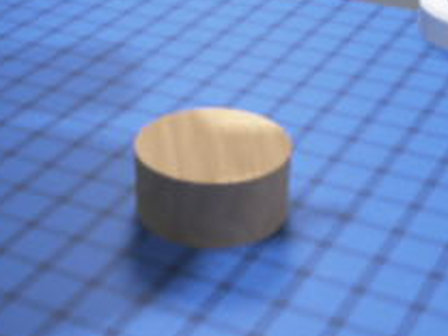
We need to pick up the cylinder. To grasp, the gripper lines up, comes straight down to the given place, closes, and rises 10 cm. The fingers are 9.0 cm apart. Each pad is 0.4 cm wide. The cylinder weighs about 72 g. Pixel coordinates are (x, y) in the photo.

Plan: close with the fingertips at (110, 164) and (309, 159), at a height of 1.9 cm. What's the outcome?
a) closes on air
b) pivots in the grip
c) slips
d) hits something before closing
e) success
e
